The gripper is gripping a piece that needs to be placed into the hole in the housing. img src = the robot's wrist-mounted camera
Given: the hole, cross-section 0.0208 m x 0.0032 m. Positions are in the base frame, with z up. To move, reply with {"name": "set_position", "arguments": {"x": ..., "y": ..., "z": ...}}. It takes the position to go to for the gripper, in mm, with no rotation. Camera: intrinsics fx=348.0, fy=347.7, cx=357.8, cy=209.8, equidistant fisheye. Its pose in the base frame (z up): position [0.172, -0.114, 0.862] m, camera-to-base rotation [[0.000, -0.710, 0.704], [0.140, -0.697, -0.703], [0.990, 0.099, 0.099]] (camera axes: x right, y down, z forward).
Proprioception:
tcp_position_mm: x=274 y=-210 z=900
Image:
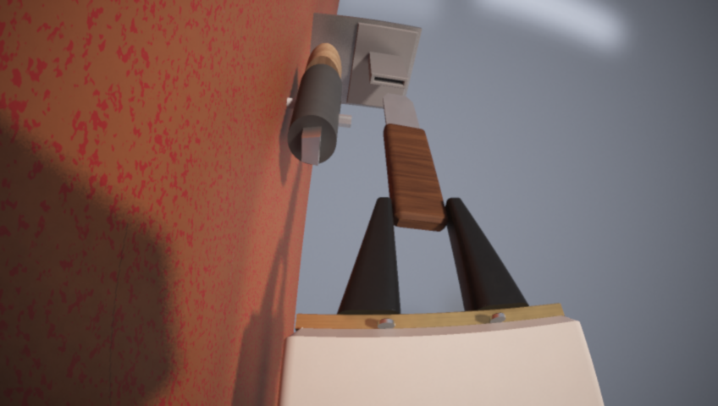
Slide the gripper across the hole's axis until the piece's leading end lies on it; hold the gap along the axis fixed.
{"name": "set_position", "arguments": {"x": 274, "y": -209, "z": 896}}

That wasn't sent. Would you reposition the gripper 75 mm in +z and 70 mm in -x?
{"name": "set_position", "arguments": {"x": 204, "y": -210, "z": 975}}
